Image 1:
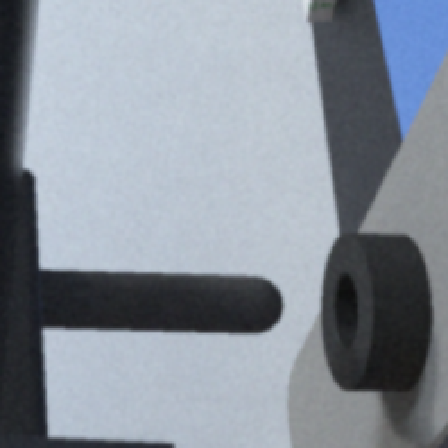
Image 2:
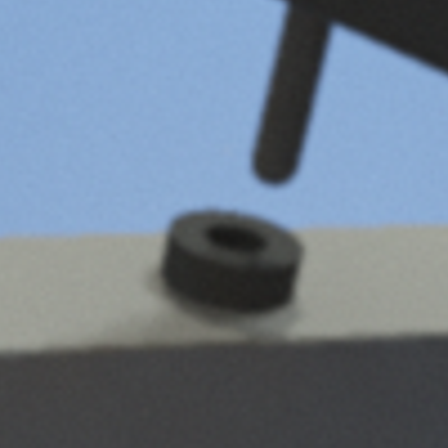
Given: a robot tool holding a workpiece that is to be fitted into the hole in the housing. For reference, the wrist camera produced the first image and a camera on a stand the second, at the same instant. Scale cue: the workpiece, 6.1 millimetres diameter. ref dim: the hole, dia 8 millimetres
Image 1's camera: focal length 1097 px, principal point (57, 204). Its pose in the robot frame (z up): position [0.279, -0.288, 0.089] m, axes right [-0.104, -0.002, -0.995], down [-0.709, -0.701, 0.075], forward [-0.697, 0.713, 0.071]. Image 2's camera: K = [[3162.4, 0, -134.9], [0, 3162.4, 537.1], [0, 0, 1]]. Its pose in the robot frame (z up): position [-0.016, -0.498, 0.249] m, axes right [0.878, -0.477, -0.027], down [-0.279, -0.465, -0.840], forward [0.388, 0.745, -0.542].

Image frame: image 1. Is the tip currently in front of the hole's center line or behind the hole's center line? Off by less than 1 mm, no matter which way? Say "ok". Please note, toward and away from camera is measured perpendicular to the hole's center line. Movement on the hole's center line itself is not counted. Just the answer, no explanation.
In front
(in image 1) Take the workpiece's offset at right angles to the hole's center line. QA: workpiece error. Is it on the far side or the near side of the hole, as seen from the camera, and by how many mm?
Near side, 2.7 mm
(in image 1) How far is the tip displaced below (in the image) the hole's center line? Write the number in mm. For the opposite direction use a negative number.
-0.4
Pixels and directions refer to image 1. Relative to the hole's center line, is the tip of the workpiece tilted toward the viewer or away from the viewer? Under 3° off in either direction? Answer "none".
none
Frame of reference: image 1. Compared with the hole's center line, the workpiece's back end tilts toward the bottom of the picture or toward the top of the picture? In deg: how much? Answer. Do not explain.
0°
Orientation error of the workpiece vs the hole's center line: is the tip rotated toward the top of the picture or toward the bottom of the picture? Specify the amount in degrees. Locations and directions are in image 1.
0°
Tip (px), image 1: (282, 305)
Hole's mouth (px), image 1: (344, 311)
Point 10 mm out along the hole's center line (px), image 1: (253, 309)
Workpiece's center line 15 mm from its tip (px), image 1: (140, 301)
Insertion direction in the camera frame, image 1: [1.00, 0.03, 0.07]
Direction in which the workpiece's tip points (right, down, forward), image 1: [1.00, 0.04, 0.09]
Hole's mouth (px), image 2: (236, 237)
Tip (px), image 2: (269, 184)
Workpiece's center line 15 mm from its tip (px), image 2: (297, 69)
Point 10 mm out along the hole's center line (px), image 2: (251, 163)
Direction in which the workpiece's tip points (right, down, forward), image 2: [-0.16, 0.86, 0.48]
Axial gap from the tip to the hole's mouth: 7.6 mm
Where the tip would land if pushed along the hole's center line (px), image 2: (257, 241)
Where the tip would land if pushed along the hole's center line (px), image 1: (353, 307)
